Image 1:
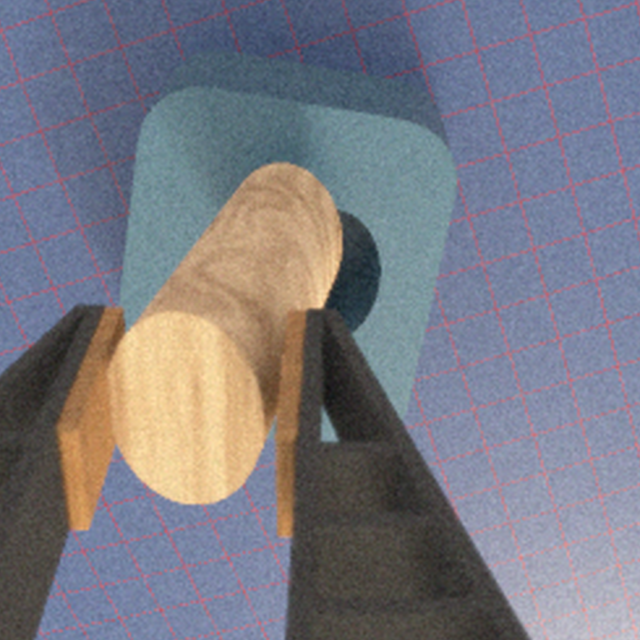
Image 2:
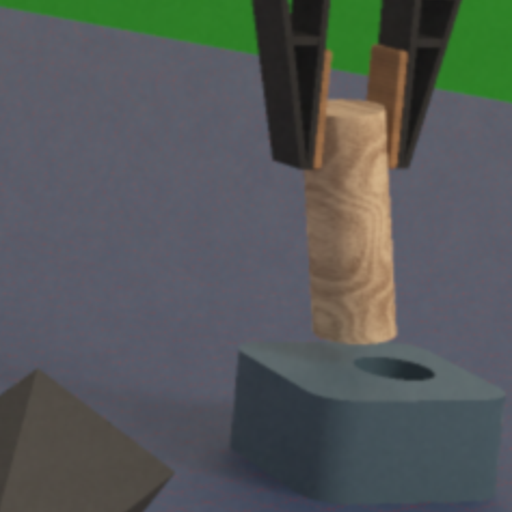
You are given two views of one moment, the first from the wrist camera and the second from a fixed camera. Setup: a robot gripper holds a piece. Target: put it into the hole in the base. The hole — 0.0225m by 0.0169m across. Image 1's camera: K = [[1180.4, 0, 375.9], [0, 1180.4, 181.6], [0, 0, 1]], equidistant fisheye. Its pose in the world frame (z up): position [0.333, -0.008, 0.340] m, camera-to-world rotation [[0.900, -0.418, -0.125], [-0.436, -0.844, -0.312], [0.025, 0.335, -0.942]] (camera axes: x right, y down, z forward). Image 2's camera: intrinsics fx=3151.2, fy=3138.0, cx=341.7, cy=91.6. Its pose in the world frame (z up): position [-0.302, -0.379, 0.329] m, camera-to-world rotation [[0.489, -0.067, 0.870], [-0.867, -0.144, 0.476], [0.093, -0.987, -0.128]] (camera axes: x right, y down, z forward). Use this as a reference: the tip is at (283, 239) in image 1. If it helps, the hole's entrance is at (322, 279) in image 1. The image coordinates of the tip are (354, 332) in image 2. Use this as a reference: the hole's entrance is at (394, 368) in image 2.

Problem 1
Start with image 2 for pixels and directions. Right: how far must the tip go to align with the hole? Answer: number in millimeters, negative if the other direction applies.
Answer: 9.5
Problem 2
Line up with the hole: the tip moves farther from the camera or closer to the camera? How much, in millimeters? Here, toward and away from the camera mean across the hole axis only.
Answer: 4.2 mm closer
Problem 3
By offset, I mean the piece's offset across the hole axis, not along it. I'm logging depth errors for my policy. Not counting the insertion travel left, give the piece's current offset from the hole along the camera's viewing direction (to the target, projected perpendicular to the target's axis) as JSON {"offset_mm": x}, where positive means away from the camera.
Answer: {"offset_mm": 4.2}
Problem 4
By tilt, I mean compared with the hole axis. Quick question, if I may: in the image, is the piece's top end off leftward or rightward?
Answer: It is off 8° leftward.
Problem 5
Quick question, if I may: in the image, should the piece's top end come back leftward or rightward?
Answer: It should come back 8° rightward.
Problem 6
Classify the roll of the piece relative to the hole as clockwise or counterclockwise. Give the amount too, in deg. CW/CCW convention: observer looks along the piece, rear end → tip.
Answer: 9° counterclockwise
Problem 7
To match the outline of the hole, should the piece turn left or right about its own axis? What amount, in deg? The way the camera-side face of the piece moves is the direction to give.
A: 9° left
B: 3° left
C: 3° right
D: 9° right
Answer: A
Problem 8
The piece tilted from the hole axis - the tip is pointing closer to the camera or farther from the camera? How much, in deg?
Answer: 4° farther
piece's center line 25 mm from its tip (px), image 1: (241, 311)
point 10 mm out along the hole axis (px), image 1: (321, 309)
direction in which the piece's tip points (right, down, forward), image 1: [0.13, -0.30, 0.95]
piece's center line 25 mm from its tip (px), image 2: (348, 221)
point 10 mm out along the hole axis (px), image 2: (398, 323)
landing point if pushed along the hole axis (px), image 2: (351, 360)
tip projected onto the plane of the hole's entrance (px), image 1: (285, 222)
